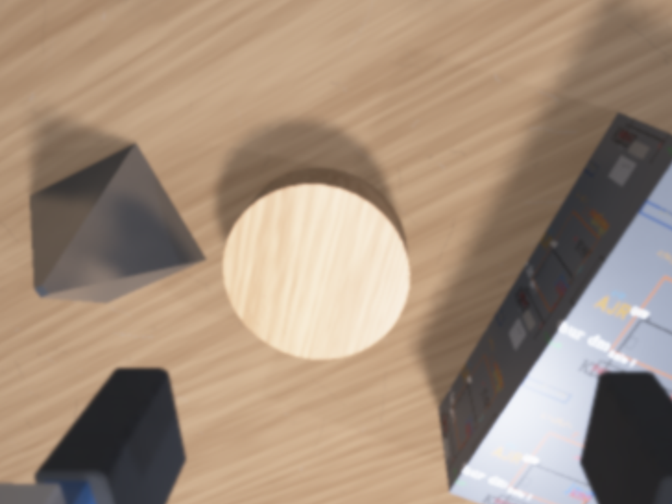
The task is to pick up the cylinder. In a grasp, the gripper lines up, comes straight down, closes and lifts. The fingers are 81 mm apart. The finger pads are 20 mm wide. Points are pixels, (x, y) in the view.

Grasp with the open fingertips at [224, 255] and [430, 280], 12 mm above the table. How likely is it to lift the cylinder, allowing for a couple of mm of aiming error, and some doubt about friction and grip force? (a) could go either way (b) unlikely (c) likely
c
